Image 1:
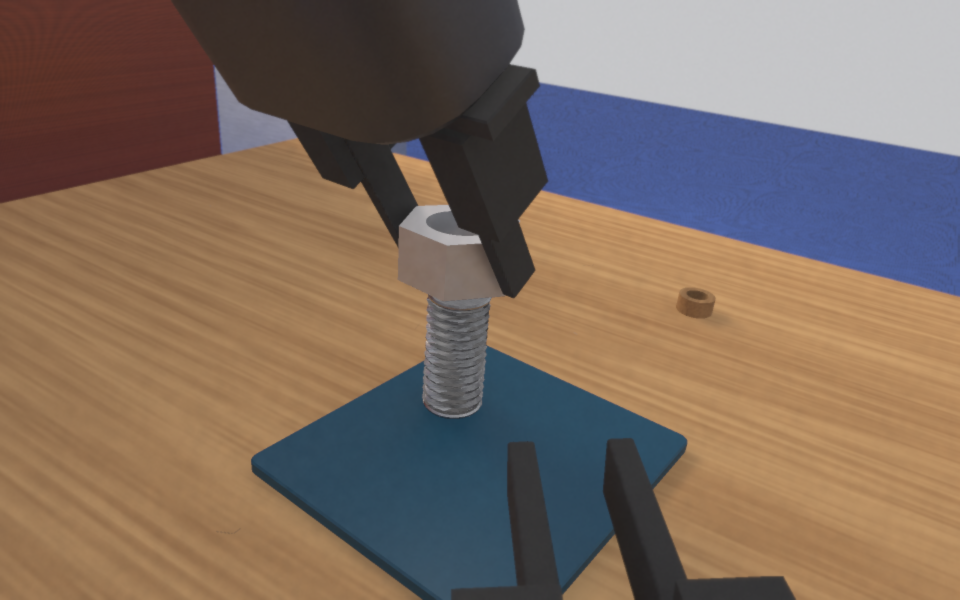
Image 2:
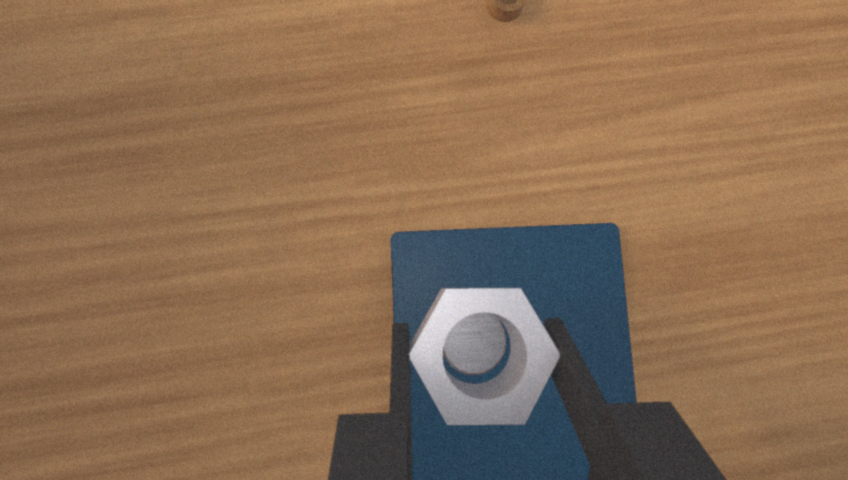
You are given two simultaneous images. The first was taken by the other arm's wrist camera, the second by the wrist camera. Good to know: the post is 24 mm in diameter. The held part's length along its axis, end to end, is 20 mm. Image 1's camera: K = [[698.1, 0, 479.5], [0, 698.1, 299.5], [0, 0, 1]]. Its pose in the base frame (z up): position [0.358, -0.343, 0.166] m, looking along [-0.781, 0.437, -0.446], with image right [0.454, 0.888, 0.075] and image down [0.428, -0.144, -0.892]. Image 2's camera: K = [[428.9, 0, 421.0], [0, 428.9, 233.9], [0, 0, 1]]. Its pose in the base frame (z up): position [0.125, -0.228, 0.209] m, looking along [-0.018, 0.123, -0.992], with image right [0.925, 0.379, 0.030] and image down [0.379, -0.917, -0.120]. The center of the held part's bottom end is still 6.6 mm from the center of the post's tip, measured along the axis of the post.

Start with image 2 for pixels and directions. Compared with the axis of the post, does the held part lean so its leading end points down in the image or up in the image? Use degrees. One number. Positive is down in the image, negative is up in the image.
0.2
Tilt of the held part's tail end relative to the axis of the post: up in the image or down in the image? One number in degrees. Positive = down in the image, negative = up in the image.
-0.2
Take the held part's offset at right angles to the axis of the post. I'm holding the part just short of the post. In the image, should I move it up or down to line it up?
up
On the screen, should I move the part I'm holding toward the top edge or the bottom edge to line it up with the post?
top
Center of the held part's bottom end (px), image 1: [457, 276]
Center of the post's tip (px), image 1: [459, 292]
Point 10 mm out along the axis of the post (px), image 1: [461, 267]
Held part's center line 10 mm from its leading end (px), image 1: [459, 250]
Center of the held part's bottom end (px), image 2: [474, 345]
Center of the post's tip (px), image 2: [473, 341]
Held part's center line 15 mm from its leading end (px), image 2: [481, 352]
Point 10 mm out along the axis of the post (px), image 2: [478, 345]
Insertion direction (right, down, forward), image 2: [-0.03, 0.12, 0.99]
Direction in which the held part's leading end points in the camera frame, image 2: [-0.03, 0.12, 0.99]
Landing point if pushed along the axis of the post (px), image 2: [471, 343]
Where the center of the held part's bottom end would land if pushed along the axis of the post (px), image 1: [456, 292]
